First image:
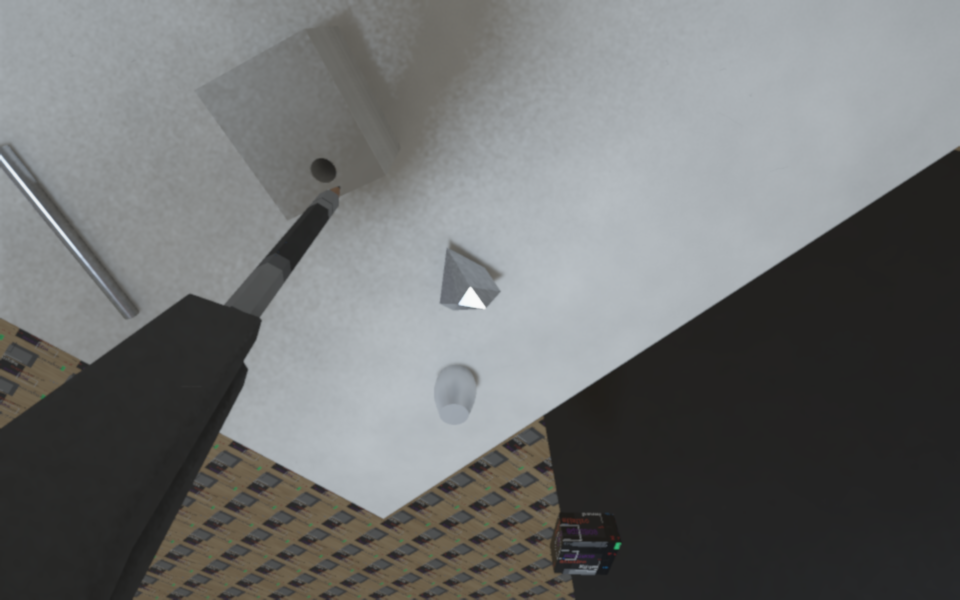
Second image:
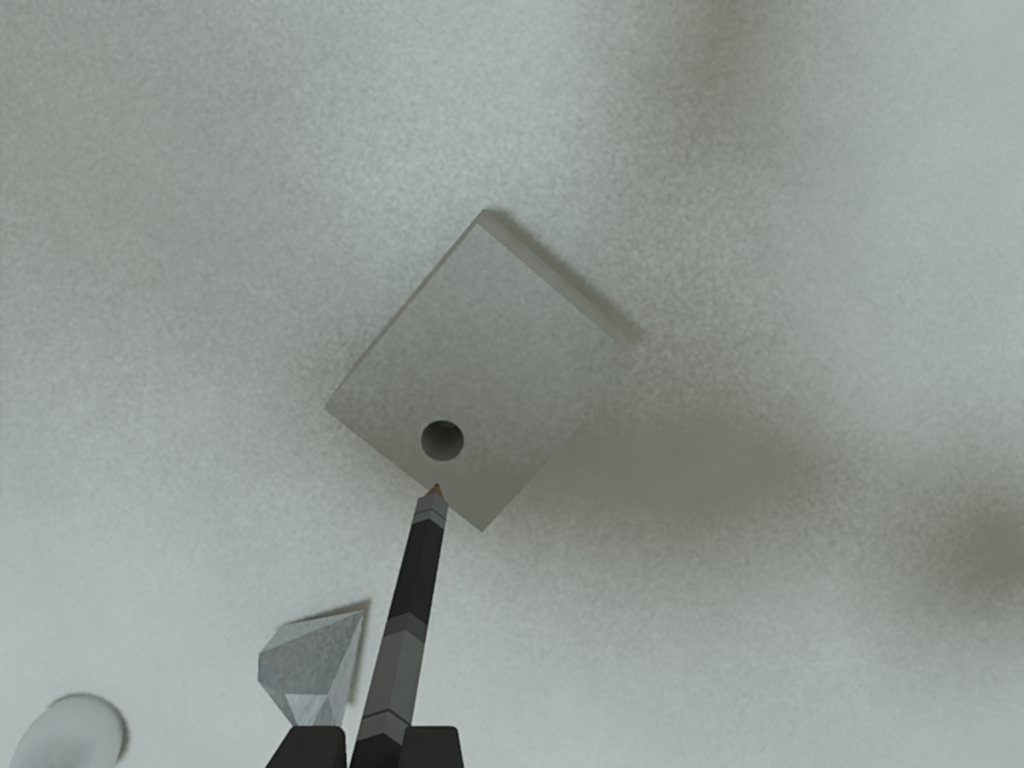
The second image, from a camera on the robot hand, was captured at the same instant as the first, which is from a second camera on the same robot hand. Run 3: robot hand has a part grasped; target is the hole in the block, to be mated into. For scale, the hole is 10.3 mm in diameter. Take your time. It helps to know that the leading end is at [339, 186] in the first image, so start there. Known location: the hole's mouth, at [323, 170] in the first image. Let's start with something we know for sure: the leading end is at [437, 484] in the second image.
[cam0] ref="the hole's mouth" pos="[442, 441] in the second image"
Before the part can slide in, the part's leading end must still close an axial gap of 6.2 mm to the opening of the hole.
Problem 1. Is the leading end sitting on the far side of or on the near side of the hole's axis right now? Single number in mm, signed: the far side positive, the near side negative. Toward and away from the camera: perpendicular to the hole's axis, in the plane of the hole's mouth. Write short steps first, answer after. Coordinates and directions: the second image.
The second image: leading end at [437, 484], hole at [442, 441]
The first image: leading end at [339, 186], hole at [323, 170]
Let g be the gap along the axis, d the offset away from the second image's camera, and s the offset to the right in the second image
s ≈ 1.0 mm
In the second image it looks 10.1 mm out along the axis: 0.33 g + 0.95 d - 0.01 s = 10.1
In the first image it looks 0.3 mm out along the axis: 0.41 g - 0.16 d - 0.9 s = 0.3
Solving: g = 6.2 mm, d = 8.5 mm
Answer: 8.5

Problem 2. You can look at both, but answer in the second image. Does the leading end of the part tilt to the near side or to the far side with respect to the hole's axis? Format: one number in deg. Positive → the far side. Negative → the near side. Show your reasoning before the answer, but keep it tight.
If it were straight, the part would be seen about 22° from end-on
It's seen about 22° from end-on
Its rear end leans 22 - 22 = 0°
Answer: 0
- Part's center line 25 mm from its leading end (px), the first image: [321, 209]
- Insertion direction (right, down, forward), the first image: [-0.01, -0.53, 0.85]
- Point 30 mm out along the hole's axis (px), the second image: [431, 487]
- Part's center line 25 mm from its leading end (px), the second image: [427, 529]
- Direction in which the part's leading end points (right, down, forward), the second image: [0.00, -0.26, 0.96]
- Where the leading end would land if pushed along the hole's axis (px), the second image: [439, 475]
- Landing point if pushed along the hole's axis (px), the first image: [343, 181]

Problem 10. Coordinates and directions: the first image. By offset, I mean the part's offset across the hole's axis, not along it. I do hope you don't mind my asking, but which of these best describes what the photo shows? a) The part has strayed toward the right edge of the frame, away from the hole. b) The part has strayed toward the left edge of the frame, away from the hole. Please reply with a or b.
a

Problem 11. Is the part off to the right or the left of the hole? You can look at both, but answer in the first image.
It's off to the right.
